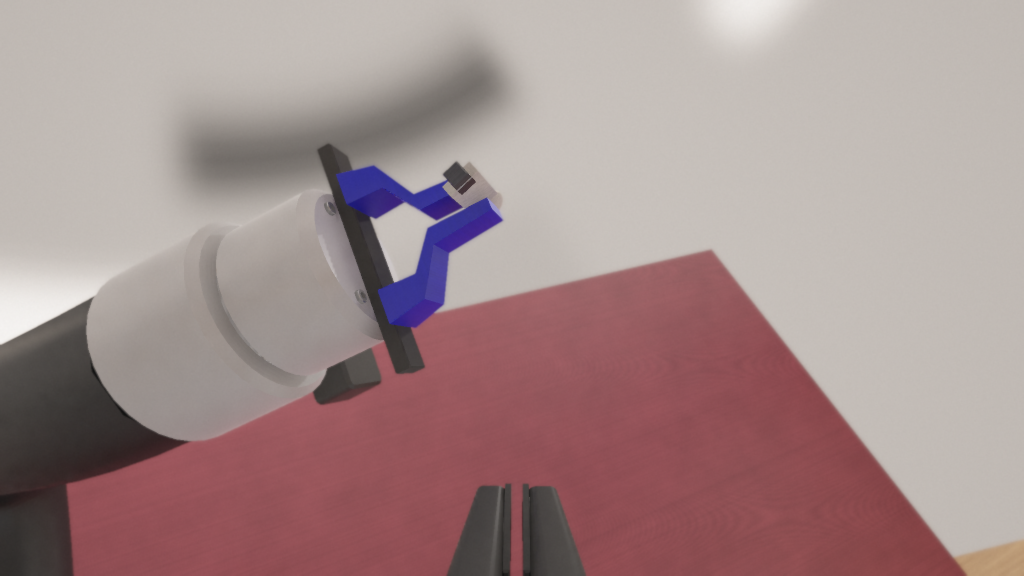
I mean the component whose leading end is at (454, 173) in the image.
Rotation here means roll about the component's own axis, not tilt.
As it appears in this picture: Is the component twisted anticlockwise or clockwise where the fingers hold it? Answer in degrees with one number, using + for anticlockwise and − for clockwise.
18
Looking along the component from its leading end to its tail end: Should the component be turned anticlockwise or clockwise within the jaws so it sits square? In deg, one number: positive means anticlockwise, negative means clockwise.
-18
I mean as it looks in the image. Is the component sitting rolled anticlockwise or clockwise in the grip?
anticlockwise
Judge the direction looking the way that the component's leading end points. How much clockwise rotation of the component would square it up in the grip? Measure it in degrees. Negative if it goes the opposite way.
-18
